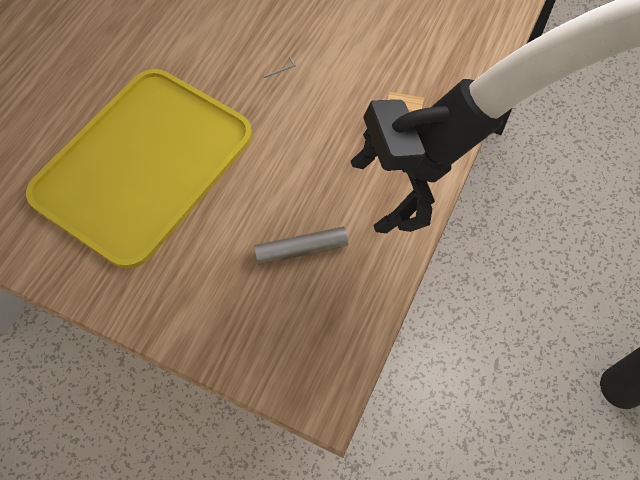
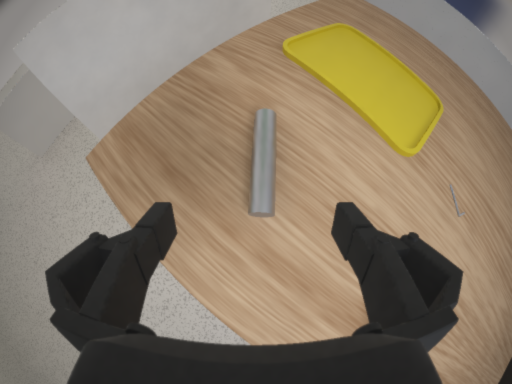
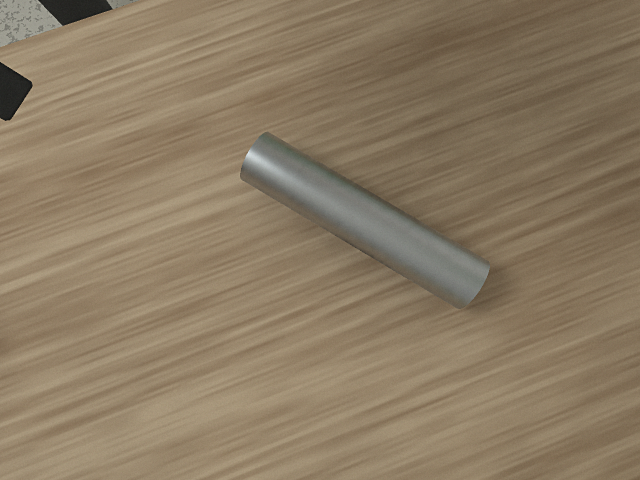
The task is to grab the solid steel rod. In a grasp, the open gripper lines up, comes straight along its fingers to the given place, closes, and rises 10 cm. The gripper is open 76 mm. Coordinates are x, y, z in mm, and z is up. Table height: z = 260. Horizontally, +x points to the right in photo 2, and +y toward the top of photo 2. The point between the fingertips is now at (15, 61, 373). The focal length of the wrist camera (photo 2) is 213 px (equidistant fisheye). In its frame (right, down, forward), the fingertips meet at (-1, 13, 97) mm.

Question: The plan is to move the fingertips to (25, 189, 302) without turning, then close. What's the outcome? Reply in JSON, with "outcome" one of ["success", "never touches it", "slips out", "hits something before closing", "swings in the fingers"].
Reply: {"outcome": "never touches it"}

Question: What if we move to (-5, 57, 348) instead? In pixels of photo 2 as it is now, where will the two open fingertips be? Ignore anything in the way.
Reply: (160, 230) and (286, 232)

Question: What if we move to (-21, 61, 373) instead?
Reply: (116, 215) and (259, 220)

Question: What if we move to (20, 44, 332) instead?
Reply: (203, 254) and (319, 254)

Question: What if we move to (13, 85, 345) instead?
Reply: (191, 188) and (311, 188)

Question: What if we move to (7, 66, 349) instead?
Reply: (178, 216) and (306, 217)

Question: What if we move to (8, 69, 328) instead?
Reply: (190, 218) and (300, 218)

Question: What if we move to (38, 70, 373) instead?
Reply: (223, 201) and (371, 200)

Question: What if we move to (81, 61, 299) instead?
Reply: (289, 234) and (371, 230)
